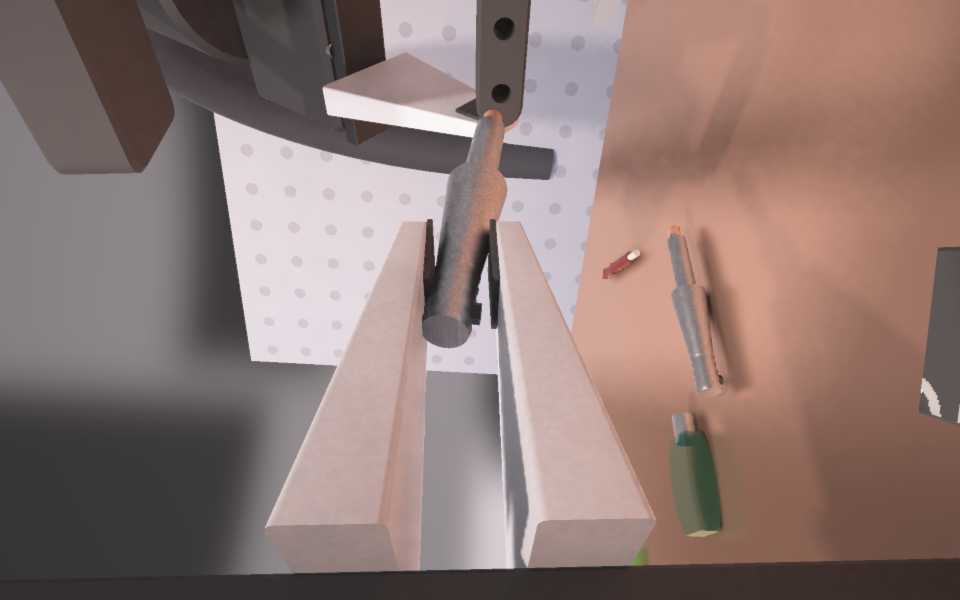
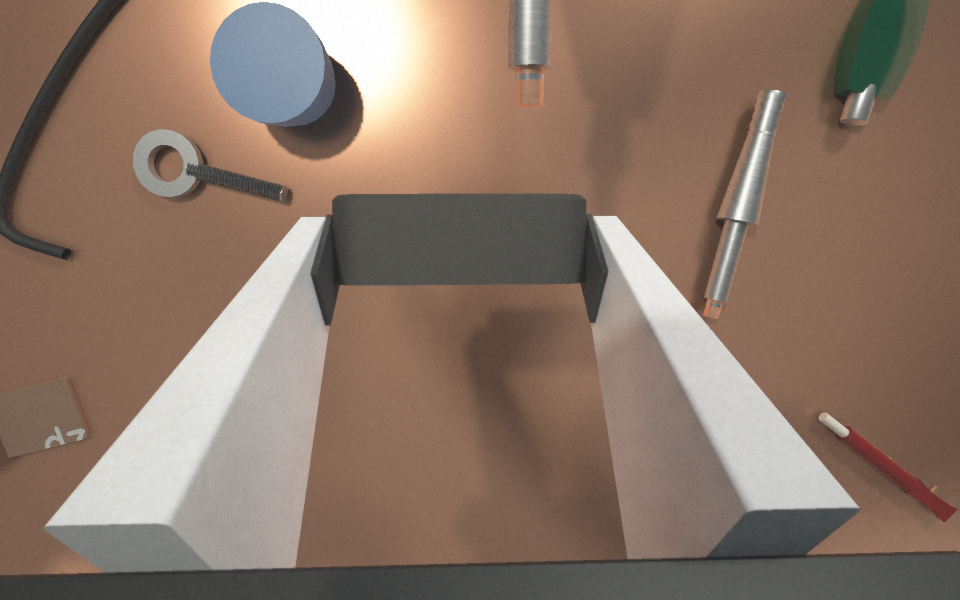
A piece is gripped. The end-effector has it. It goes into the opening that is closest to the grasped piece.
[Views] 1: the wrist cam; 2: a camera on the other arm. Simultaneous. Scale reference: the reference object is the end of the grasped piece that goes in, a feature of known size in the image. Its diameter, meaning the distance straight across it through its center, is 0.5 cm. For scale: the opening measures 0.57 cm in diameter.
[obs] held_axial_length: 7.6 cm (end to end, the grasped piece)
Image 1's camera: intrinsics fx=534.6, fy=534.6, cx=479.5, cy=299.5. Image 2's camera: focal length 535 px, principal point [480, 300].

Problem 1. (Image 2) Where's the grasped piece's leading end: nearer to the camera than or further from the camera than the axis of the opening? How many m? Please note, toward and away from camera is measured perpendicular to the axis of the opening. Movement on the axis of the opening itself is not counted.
nearer, 0.003 m
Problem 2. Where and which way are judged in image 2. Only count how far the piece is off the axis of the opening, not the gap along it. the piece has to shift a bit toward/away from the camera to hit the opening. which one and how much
away, 3 mm
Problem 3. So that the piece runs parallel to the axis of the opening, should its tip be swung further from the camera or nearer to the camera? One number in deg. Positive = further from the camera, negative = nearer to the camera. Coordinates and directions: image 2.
-8.5
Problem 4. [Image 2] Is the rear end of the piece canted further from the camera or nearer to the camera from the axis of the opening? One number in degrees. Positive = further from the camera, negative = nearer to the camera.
-8.5
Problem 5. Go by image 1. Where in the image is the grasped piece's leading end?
[492, 118]
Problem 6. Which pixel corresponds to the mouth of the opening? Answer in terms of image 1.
[501, 93]
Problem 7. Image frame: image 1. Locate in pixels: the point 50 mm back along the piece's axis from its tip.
[466, 234]
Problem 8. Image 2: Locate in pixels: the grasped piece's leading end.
[528, 105]
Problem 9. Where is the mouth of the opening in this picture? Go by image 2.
[528, 196]
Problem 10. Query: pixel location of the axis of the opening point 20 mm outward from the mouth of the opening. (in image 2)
[528, 86]
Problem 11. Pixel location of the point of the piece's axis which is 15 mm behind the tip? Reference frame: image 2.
[530, 13]
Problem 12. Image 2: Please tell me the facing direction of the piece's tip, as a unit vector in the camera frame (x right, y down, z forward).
[0.01, 0.97, 0.25]
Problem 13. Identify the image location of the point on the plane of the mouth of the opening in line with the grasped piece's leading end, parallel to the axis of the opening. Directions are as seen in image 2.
[528, 195]
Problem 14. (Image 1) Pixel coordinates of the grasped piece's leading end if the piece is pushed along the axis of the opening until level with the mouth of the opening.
[490, 92]
